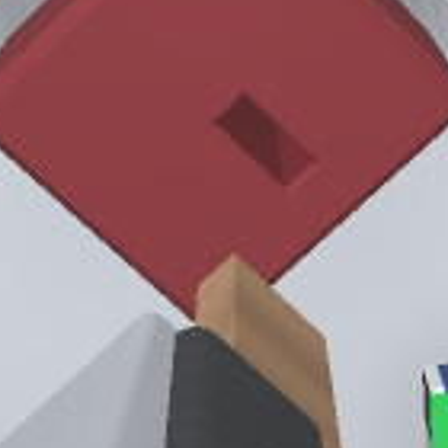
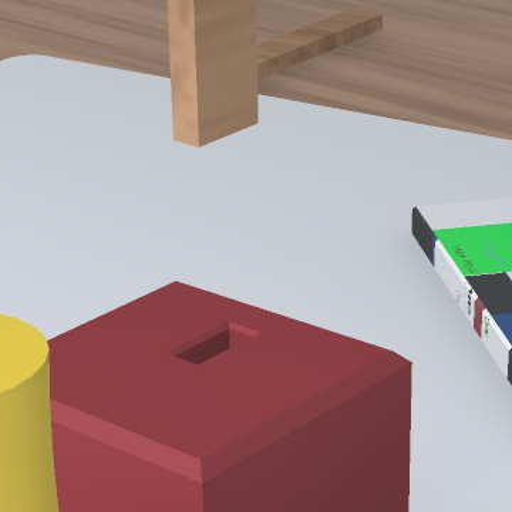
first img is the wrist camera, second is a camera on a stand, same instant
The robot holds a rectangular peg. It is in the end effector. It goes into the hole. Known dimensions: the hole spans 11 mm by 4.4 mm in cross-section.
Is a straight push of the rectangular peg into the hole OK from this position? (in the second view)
No. Shift the rectangular peg 1.4 mm left and 1.6 mm farther from the camera. Then push it straight in.
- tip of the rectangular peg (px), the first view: [262, 311]
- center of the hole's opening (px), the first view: [265, 145]
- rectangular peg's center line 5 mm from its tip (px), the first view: [263, 351]
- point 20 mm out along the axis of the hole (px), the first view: [276, 240]
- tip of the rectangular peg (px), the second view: [216, 131]
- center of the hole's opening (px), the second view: [213, 342]
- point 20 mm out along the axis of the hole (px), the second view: [207, 195]
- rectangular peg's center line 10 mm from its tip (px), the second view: [213, 49]
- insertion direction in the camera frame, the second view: [0.05, 0.86, 0.51]
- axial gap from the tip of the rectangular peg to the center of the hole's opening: 28.5 mm
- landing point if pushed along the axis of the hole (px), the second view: [224, 347]
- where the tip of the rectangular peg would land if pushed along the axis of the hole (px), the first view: [250, 156]
